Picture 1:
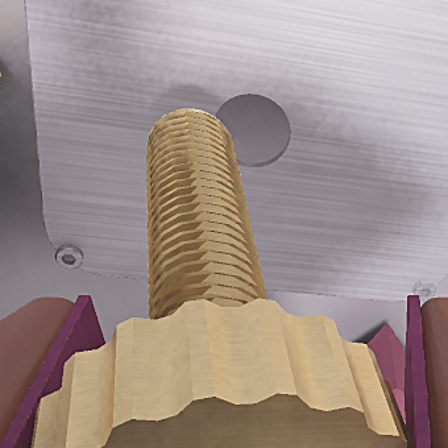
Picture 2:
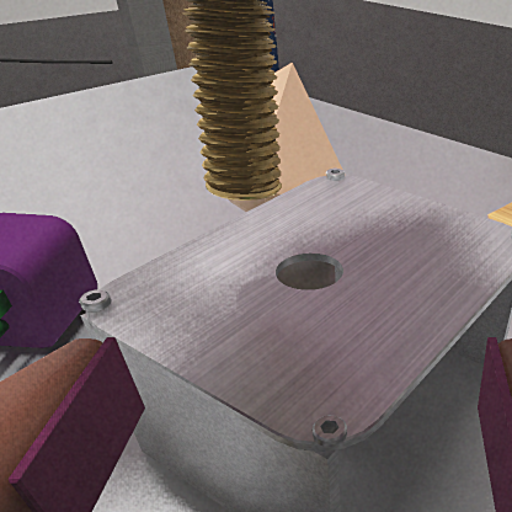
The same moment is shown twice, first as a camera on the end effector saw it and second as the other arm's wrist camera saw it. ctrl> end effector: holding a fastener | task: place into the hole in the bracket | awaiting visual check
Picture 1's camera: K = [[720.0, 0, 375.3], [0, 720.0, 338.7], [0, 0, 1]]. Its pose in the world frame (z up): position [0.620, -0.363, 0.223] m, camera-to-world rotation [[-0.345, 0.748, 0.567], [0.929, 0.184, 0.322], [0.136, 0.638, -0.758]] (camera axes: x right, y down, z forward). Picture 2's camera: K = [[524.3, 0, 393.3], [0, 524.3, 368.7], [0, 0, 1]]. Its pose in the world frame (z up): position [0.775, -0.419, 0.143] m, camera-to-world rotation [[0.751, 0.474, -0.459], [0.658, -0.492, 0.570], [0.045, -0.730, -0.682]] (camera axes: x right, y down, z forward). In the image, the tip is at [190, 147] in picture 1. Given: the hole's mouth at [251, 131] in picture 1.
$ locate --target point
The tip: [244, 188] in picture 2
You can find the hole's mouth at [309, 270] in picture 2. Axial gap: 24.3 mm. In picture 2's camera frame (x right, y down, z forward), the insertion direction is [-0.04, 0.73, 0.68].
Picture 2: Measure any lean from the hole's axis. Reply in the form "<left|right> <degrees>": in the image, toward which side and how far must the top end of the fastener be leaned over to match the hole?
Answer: left 4
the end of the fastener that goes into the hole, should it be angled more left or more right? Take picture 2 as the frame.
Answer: right
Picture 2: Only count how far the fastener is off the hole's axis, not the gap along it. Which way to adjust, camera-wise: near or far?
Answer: Far.
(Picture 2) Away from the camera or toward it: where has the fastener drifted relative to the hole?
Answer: Toward it
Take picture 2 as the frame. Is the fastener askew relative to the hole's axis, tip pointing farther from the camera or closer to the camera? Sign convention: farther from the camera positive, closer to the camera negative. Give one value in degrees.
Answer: -5
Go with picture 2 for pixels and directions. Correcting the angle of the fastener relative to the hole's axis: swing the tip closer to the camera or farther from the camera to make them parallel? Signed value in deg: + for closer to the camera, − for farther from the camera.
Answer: -5
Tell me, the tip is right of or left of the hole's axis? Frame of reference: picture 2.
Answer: left
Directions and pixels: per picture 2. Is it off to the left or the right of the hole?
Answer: left
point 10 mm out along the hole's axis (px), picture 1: [252, 151]
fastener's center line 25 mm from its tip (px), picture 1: [198, 215]
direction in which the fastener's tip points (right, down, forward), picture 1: [-0.24, -0.63, 0.74]
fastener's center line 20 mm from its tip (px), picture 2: [235, 82]
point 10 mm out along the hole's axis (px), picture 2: [307, 235]
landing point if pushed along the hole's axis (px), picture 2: [259, 284]
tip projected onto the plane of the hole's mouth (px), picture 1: [197, 97]
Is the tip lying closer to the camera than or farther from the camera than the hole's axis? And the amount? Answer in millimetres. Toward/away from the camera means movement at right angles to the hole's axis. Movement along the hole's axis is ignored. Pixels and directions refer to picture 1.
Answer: 6 mm closer
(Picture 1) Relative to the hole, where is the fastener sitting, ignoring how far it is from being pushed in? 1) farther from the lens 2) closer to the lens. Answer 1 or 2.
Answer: 2
